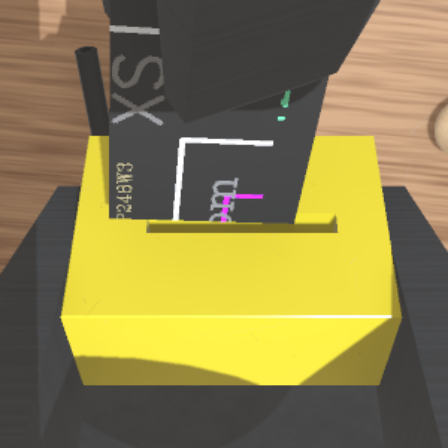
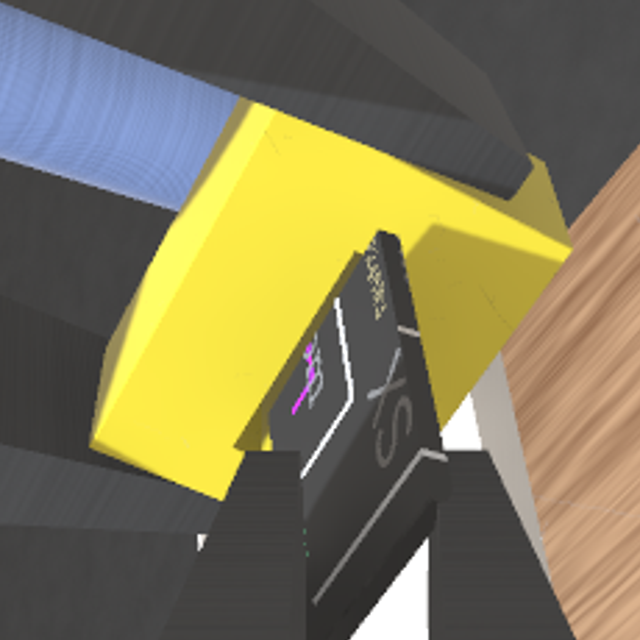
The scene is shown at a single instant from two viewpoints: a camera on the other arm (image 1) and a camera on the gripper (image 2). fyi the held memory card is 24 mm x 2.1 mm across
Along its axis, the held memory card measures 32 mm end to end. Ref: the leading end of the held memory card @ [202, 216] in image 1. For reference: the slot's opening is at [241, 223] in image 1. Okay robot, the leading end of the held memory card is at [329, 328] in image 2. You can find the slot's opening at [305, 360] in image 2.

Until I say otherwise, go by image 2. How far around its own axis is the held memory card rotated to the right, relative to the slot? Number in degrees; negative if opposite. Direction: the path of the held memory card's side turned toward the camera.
-4
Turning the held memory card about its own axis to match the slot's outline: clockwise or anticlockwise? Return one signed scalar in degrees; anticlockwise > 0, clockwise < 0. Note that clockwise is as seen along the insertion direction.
-4
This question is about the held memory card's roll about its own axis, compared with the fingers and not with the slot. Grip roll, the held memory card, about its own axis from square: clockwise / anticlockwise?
Clockwise
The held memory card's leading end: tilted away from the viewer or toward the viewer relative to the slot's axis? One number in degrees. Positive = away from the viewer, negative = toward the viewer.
-10
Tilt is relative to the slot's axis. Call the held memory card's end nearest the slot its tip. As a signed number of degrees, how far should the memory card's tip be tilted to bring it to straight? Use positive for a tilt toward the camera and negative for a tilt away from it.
-10°
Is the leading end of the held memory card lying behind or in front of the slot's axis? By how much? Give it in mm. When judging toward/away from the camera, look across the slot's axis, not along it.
In front, 4.5 mm
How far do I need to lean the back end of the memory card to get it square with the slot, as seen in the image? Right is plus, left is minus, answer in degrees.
-4°
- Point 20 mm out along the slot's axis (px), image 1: [243, 113]
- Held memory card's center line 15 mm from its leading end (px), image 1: [213, 124]
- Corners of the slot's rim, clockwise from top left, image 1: [147, 213], [336, 213], [338, 233], [146, 233]
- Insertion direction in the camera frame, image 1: [0.00, 0.61, 0.79]
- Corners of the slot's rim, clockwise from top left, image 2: [355, 250], [385, 265], [260, 459], [232, 447]
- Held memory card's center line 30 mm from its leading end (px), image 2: [367, 578]
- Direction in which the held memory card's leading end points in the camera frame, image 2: [-0.11, -0.74, 0.67]
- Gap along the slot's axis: 1.7 mm
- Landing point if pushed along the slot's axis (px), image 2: [329, 318]
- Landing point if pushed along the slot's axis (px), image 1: [202, 224]
